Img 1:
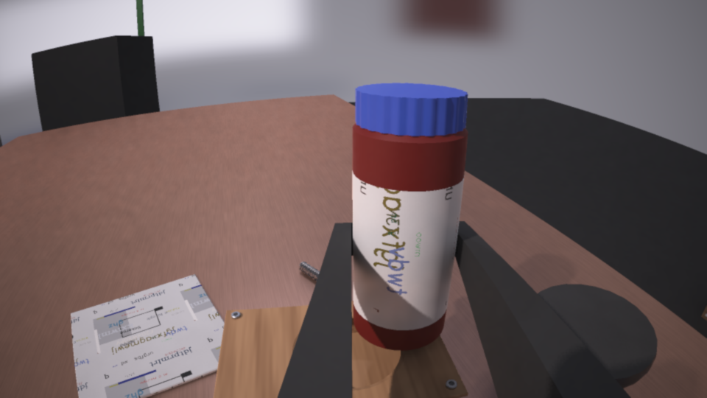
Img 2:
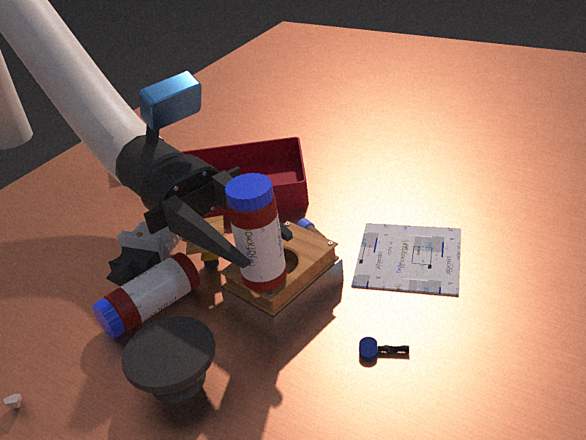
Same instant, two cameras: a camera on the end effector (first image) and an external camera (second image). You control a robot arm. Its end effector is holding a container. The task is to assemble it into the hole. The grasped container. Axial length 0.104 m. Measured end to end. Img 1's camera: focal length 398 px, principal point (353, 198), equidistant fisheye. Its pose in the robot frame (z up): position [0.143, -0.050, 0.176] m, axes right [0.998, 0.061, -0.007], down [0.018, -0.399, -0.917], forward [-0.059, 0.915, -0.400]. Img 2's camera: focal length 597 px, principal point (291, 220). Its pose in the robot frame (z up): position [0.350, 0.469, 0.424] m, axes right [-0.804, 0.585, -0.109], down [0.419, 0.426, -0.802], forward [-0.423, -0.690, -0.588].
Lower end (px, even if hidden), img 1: (398, 321)
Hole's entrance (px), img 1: (348, 347)
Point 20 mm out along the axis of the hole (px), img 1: (348, 313)
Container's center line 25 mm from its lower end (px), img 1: (402, 277)
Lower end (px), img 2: (265, 277)
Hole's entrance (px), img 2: (275, 261)
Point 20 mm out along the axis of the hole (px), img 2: (272, 245)
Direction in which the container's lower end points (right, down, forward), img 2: [0.11, 0.80, 0.59]
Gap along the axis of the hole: 2.7 mm
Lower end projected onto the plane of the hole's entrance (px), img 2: (265, 279)
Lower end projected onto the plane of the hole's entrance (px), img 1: (398, 326)
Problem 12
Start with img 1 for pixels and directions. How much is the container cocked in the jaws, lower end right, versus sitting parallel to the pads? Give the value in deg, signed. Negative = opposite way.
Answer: 0
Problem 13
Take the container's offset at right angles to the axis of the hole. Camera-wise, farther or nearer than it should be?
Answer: Farther
